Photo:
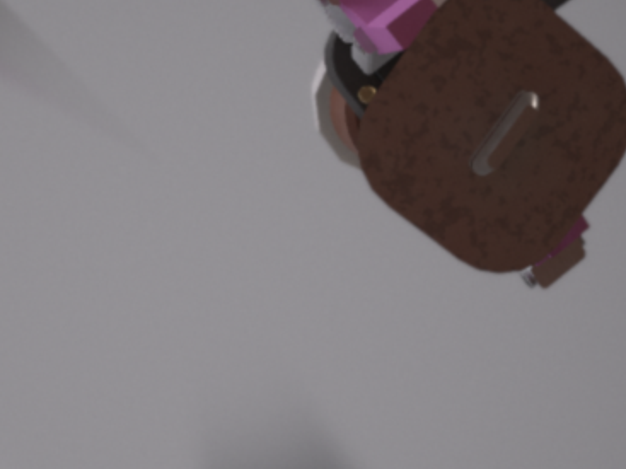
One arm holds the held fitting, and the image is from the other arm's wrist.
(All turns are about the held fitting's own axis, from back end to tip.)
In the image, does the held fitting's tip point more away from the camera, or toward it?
Toward
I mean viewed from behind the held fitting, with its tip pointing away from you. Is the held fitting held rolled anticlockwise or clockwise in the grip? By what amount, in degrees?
Clockwise, 16.1°
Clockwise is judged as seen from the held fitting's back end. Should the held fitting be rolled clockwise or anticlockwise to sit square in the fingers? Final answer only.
Anticlockwise
